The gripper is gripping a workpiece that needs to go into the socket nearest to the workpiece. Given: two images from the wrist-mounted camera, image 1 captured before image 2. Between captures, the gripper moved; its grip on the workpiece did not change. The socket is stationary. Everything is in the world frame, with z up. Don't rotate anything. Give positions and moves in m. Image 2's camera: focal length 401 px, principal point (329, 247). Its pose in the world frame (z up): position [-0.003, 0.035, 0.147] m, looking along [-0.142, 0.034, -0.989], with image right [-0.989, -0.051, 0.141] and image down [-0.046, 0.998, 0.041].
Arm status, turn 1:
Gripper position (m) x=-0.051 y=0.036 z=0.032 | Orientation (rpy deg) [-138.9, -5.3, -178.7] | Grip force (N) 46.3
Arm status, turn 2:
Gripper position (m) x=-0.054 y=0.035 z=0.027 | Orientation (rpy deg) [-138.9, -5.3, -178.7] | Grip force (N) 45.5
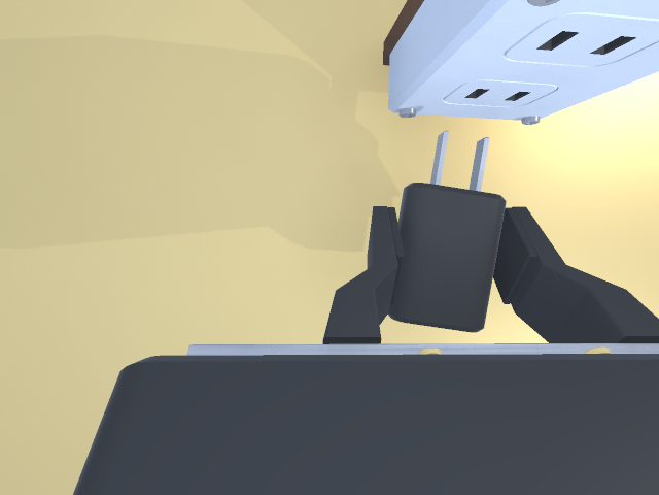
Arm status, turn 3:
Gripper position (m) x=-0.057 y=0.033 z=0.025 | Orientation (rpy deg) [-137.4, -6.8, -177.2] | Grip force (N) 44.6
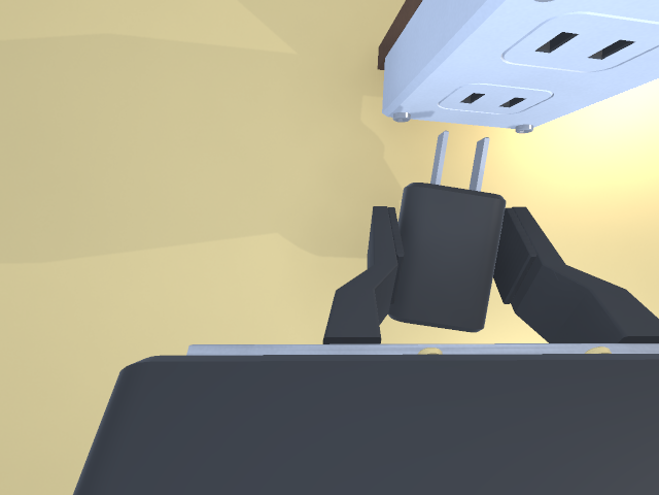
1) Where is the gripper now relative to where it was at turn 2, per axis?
x=-0.003 y=-0.002 z=-0.002

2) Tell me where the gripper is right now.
x=-0.057 y=0.033 z=0.025
